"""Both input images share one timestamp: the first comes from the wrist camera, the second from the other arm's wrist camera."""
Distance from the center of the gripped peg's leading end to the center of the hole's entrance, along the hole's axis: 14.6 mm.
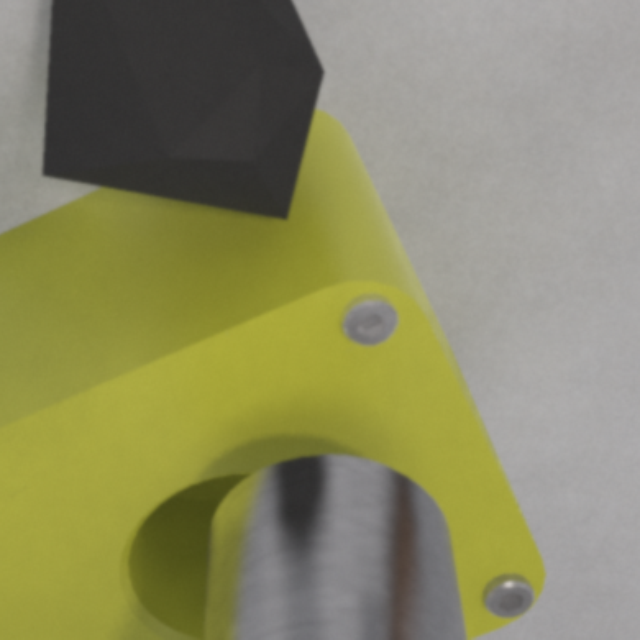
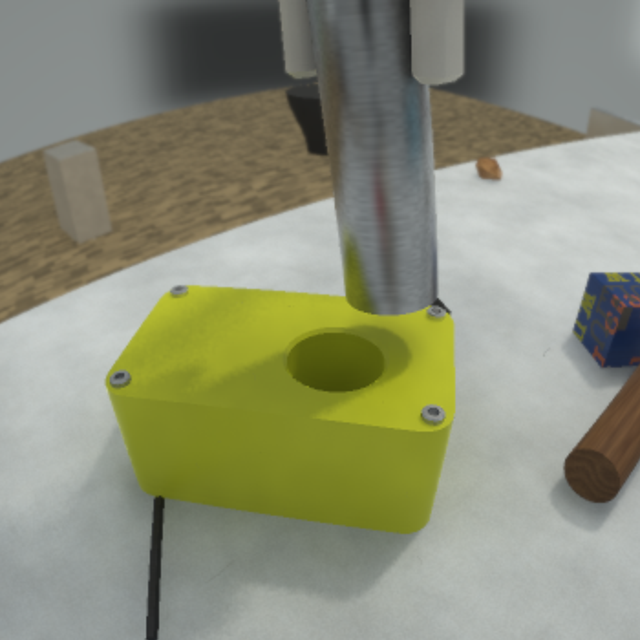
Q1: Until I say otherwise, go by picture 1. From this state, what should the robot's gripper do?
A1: Swing the gripped peg's rear end 8.2° right, pivoting on its tip. Shift the gripped peg 9.8 mm left and 14.7 mm away from the camera. Then slide it straight in.
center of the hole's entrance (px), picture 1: [241, 567]
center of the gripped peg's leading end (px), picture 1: [328, 548]
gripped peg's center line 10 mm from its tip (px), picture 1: [332, 621]
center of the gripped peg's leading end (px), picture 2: [392, 293]
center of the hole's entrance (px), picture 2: [336, 357]
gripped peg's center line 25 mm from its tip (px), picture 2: [385, 204]
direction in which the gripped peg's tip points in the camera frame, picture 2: [0.14, 0.75, 0.65]
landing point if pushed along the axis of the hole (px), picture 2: [388, 337]
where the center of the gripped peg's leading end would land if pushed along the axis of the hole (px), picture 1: [305, 456]
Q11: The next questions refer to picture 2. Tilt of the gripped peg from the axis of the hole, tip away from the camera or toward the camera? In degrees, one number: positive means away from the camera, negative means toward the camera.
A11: -4.0
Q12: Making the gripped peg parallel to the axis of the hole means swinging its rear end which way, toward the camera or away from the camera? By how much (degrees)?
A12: 4.0° toward
